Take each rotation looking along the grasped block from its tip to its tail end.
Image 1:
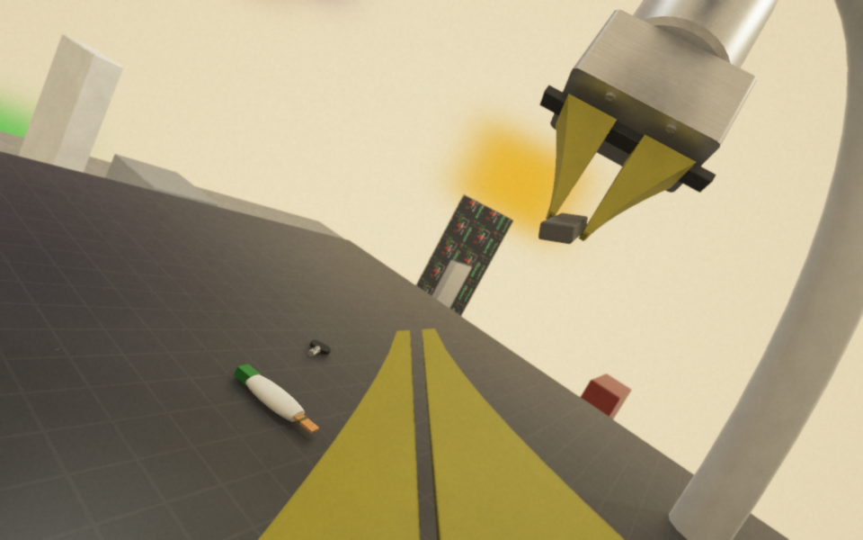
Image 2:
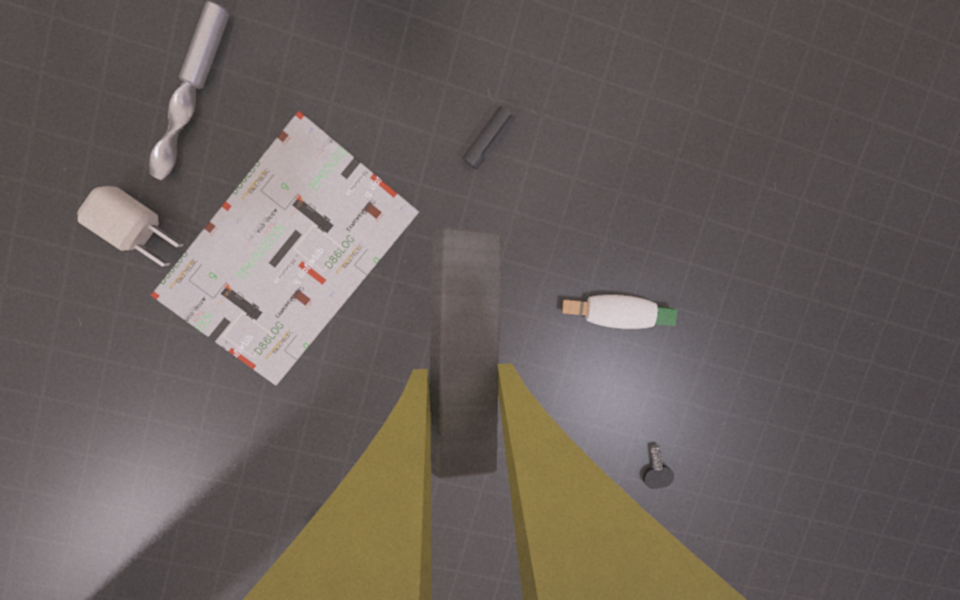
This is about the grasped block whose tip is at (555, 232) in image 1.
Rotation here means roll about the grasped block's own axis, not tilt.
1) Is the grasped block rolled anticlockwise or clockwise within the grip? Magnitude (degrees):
23° anticlockwise
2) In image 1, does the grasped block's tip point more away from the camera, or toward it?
toward
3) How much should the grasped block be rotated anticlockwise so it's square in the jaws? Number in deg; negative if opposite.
-23
